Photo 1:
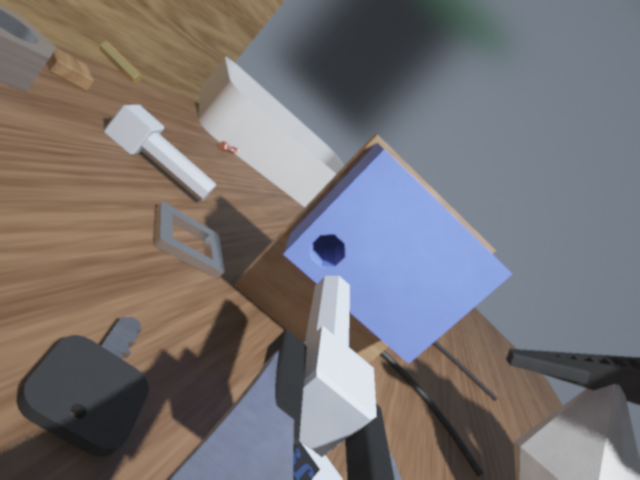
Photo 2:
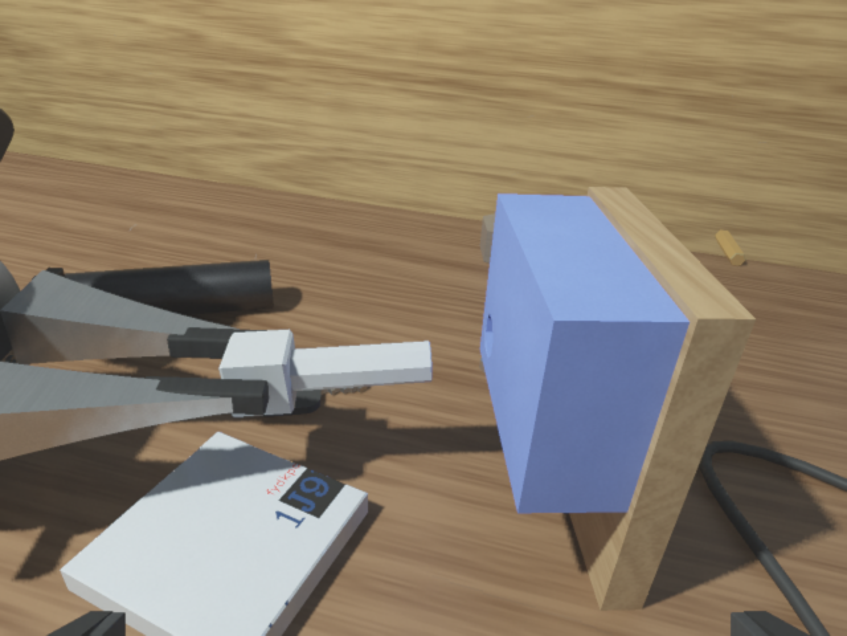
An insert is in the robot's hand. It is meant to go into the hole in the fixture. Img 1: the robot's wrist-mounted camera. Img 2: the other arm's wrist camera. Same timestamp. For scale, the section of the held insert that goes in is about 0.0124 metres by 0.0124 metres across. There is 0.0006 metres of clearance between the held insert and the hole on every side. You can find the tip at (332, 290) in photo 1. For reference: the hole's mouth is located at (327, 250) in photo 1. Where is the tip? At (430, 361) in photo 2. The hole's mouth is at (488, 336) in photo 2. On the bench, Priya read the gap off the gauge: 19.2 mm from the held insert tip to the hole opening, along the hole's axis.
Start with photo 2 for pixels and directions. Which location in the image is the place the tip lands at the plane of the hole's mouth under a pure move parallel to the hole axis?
(490, 362)
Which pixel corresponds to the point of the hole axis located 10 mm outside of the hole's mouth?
(458, 335)
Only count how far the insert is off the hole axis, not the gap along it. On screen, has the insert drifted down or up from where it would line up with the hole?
Down
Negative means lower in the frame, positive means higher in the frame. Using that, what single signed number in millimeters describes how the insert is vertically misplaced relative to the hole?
-8 mm
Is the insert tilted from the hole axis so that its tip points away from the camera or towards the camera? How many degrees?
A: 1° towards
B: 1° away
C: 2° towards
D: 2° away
C
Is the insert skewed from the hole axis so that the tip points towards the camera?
Yes
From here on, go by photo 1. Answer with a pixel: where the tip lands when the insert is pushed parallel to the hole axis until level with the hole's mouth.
(332, 271)
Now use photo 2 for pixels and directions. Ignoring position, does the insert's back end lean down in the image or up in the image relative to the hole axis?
Down
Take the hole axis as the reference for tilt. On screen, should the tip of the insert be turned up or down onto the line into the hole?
down
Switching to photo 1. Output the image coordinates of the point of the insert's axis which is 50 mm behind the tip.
(323, 381)
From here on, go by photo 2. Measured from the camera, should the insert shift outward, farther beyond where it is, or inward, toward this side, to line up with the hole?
Outward
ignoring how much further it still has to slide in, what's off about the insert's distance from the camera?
it's too close
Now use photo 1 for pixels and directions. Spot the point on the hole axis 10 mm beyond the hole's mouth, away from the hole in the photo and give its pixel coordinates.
(327, 259)
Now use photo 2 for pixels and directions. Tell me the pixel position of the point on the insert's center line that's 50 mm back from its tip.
(272, 371)
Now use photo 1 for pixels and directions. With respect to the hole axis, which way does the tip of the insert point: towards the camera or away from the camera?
Towards
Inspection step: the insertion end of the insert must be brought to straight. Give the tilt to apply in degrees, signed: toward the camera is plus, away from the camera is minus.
-4°
